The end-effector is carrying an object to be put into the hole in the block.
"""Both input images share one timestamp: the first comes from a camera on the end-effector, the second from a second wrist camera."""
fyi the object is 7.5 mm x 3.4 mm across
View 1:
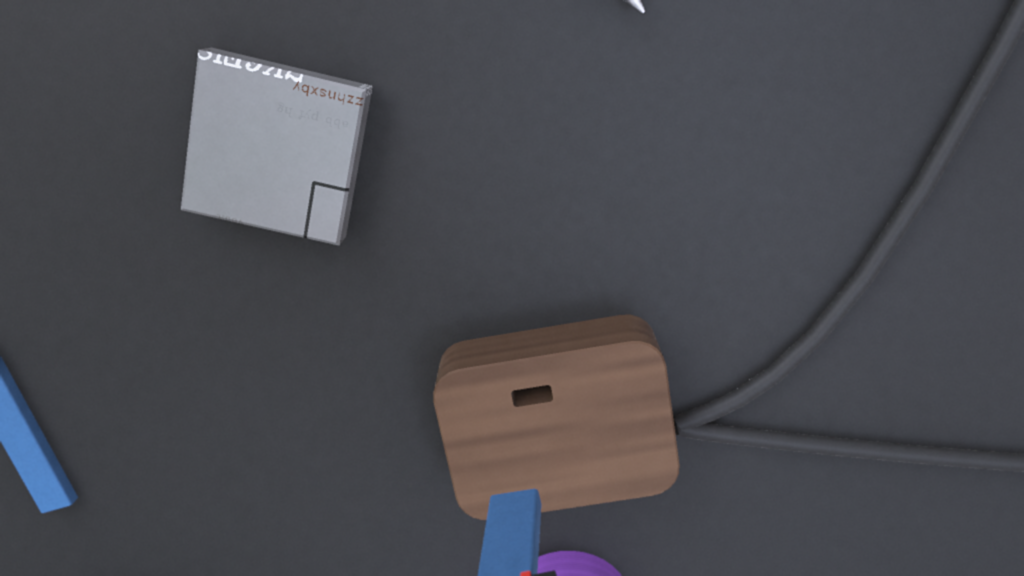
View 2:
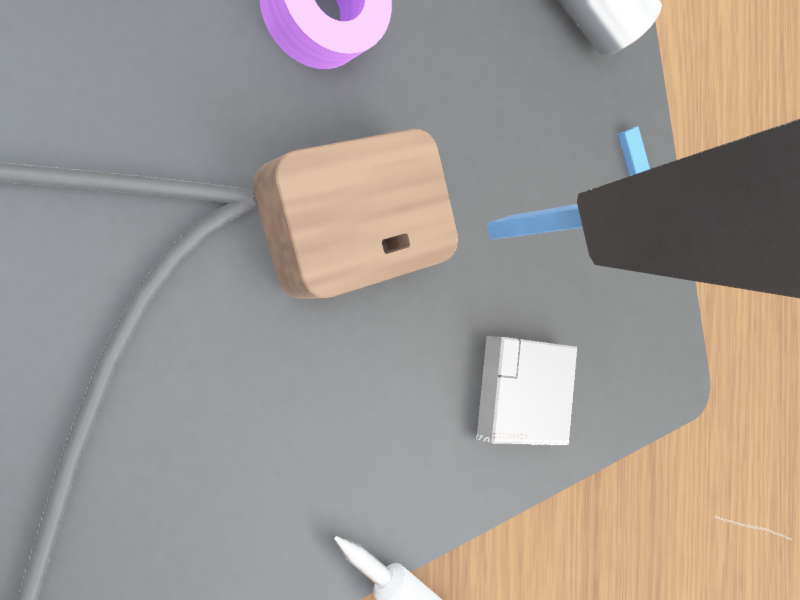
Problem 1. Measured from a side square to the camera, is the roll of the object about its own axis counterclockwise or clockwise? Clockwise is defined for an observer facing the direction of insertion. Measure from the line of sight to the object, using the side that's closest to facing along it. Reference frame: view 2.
counterclockwise

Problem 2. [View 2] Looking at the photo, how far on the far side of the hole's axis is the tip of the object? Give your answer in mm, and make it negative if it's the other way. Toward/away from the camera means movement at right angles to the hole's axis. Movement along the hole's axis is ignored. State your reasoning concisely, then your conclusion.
View 2: tip at (501, 227), hole at (396, 243)
View 1: tip at (515, 501), hole at (532, 396)
Let g be the gap along the axis, d the offset away from view 2's camera, and s the offset downward in view 2
s ≈ -0.2 mm
In view 2 it looks 21.2 mm out along the axis: 0.53 g + 0.85 d = 21.2
In view 1 it looks -3.0 mm across the axis (right is positive): -1.0 d - 0.03 s = -3.0
Solving: g = 35.2 mm, d = 3.0 mm
Final answer: 3.0

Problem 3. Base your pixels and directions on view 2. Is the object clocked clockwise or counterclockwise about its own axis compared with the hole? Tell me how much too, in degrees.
2 degrees counterclockwise

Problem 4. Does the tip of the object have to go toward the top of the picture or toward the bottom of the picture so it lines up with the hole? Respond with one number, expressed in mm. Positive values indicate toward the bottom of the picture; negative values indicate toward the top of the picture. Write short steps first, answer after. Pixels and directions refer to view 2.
Tip at (501, 227), hole at (396, 243)
Gap along the axis ≈ 35.1 mm
Pushed straight in, it lands at (406, 241)
Its miss has a component of 1.0 px toward the top of the picture
Scale that way ≈ 4.16 px/mm
Offset = 1.0 / 4.16 = 0.2 mm
Final answer: 0.2

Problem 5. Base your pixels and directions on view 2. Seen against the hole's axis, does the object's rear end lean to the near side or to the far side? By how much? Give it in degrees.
3 degrees to the far side

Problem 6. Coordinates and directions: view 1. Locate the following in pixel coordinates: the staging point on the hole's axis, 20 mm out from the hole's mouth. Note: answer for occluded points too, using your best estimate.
(533, 448)

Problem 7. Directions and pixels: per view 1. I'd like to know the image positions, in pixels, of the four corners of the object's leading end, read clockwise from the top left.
(489, 495), (537, 488), (542, 506), (494, 514)

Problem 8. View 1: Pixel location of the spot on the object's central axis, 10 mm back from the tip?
(511, 541)

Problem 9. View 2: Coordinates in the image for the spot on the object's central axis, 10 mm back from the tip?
(538, 221)

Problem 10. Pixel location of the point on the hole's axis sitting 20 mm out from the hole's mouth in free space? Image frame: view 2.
(445, 236)

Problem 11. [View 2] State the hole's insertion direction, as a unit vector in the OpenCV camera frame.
[-0.53, 0.01, 0.85]

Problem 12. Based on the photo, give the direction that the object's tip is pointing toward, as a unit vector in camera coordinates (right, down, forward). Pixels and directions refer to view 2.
[-0.58, 0.02, 0.82]

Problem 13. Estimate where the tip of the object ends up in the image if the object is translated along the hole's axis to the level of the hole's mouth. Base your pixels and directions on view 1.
(516, 398)

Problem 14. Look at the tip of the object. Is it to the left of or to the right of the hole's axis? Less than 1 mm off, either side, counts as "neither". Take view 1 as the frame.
left

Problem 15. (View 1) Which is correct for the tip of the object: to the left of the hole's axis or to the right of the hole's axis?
left
